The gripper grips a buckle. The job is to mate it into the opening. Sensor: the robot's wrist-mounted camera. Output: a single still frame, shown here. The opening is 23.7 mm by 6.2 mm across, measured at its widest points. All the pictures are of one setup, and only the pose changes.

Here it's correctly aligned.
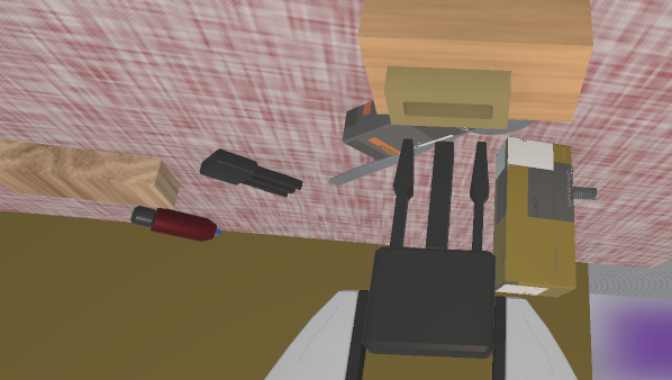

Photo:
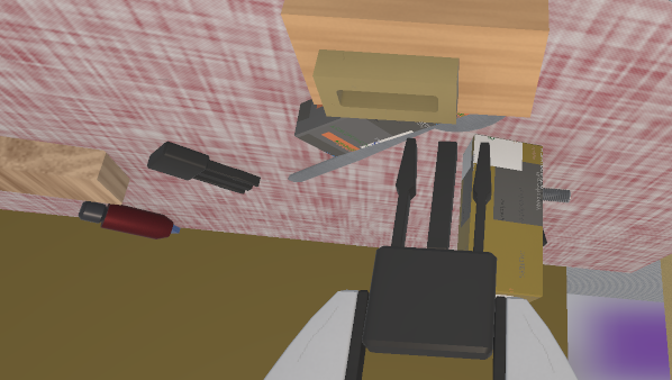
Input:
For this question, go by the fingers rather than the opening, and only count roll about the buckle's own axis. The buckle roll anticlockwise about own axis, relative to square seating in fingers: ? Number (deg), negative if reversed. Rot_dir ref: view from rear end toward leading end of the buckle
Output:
0

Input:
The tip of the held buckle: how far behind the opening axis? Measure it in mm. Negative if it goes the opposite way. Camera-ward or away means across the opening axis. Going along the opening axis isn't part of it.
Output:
10.8

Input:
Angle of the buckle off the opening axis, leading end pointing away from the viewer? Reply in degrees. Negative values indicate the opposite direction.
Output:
0

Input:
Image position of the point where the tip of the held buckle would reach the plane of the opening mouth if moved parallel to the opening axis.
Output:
[449, 135]

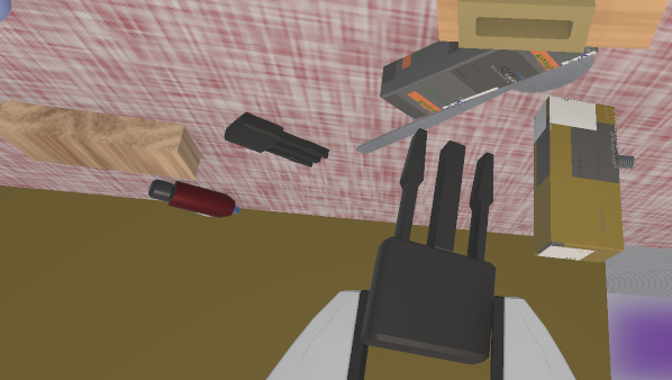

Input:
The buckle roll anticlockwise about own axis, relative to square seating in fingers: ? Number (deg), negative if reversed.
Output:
-26

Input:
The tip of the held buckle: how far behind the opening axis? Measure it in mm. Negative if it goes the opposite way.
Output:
17.8

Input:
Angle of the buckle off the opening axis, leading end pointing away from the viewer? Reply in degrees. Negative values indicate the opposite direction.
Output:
0

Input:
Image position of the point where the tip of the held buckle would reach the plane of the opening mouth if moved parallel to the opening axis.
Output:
[458, 75]

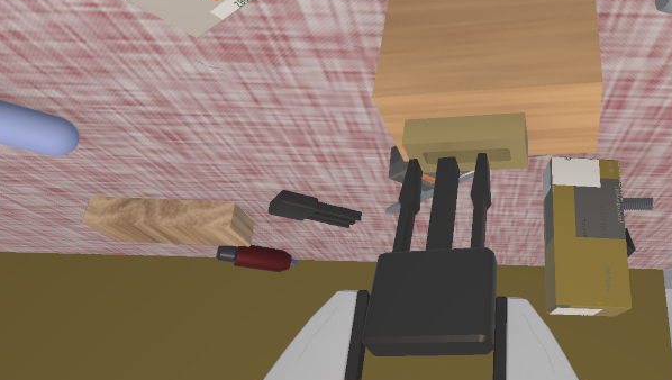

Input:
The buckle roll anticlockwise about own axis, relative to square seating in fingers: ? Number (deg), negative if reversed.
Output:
12

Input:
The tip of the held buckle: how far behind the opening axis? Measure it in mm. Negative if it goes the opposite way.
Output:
-0.5

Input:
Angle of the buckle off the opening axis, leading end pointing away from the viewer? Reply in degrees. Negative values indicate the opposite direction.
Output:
10

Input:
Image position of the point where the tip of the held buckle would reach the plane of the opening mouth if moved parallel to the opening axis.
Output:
[450, 154]

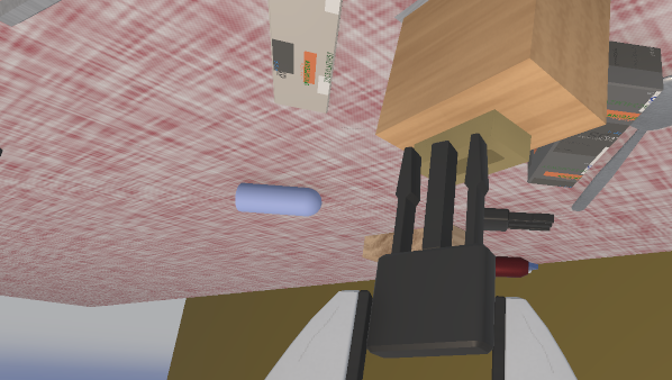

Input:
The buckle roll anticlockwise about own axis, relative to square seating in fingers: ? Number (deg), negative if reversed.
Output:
23

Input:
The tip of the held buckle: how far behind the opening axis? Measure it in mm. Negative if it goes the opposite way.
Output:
-10.6

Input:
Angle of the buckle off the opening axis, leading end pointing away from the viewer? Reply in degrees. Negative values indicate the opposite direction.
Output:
4

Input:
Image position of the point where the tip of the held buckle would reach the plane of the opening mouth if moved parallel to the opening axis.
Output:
[446, 142]

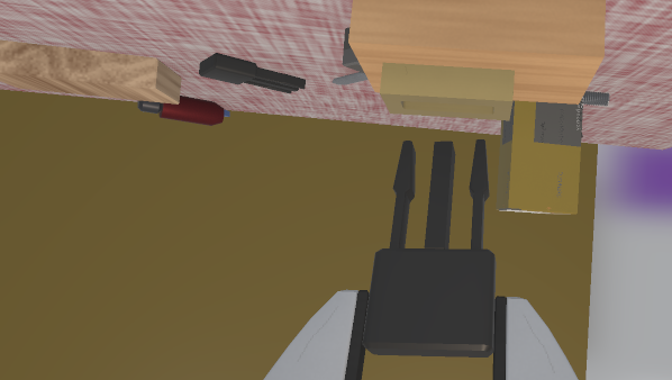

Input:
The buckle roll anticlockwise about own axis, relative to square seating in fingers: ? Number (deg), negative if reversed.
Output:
6

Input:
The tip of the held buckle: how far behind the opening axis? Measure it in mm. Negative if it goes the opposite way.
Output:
1.8

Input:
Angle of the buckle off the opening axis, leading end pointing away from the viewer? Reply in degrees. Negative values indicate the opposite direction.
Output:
19

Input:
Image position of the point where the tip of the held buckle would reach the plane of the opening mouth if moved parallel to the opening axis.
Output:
[447, 110]

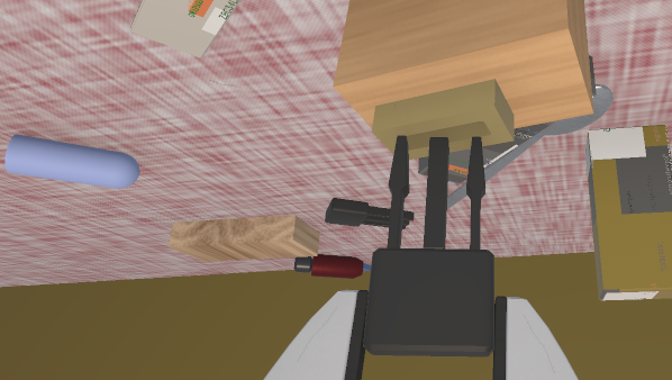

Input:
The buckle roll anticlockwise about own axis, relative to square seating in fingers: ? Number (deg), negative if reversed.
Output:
0

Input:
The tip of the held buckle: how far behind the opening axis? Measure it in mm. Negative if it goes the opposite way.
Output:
2.1

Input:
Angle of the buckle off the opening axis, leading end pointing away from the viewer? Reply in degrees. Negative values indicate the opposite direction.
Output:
-2

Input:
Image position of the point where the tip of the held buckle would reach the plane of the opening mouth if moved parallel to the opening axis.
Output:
[439, 140]

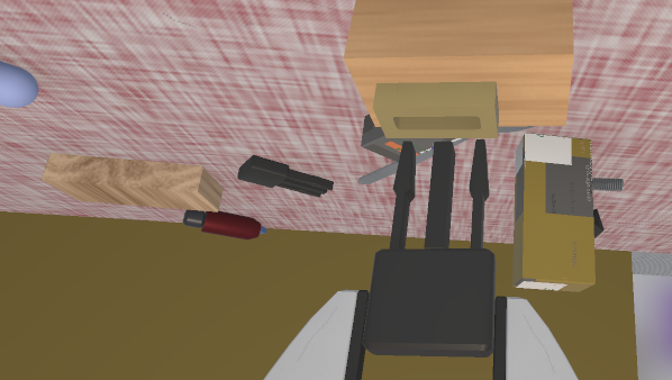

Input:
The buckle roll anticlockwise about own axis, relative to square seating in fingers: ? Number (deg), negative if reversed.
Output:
7

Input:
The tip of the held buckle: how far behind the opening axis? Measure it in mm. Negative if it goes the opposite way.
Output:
-4.9

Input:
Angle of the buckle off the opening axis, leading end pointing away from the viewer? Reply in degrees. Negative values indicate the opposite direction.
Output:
2

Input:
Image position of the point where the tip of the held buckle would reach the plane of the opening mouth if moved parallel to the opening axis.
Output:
[448, 114]
